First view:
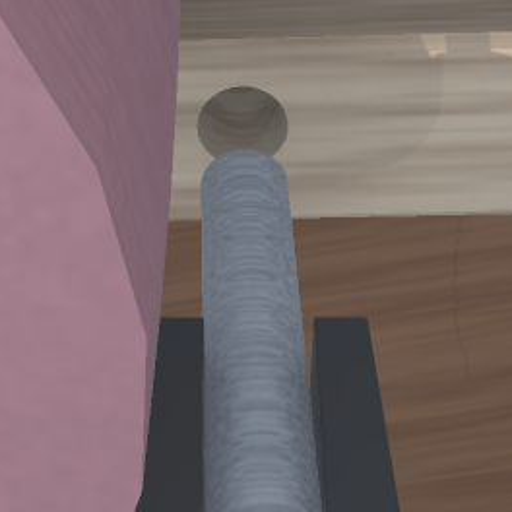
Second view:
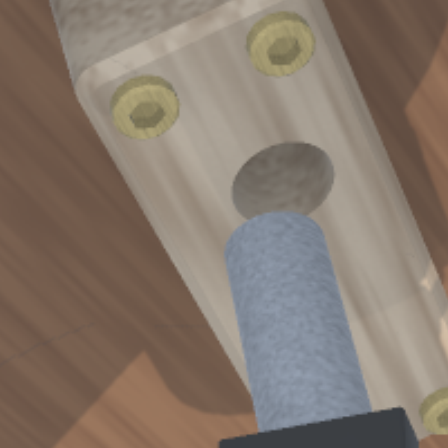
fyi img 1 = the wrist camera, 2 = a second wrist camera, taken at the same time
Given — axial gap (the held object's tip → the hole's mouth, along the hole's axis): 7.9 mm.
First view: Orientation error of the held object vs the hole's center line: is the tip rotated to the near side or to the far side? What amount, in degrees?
Near side, 6°
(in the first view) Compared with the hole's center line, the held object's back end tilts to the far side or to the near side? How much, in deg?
Far side, 6°
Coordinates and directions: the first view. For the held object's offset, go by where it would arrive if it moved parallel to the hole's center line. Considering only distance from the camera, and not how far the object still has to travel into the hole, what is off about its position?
It is too far from the camera
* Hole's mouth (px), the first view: x=242, y=126
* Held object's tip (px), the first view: x=244, y=184
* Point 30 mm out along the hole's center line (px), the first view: x=248, y=275
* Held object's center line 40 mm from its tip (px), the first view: x=260, y=465
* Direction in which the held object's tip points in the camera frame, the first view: [0.00, -0.48, 0.88]
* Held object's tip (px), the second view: x=274, y=248
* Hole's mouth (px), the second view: x=283, y=184
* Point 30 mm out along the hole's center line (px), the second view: x=377, y=401
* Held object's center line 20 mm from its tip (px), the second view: x=312, y=409
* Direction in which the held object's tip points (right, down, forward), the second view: [-0.16, -0.60, 0.78]
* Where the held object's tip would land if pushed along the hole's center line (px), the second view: x=254, y=197
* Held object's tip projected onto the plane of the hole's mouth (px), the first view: x=242, y=150
